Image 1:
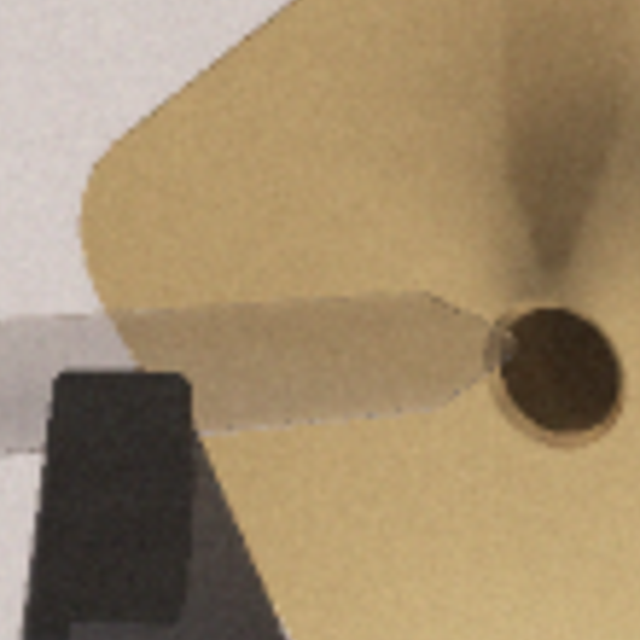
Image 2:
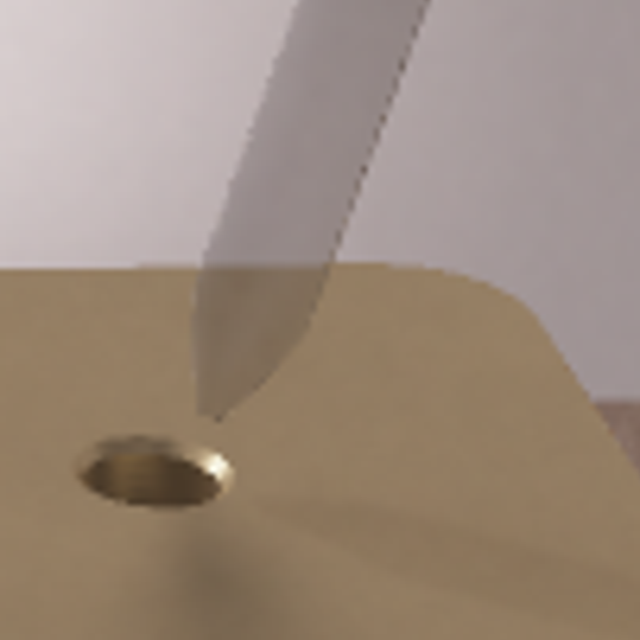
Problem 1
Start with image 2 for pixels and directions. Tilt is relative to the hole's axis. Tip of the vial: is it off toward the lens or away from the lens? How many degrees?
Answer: Toward the lens, 22°
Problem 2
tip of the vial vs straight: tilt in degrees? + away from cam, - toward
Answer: -22°
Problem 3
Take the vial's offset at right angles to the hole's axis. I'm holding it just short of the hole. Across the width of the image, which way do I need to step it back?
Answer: To the left.
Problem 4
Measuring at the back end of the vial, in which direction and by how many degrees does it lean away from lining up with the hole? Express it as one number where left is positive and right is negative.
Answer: -15°
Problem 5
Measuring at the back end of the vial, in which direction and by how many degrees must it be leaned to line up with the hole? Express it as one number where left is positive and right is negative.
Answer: +15°
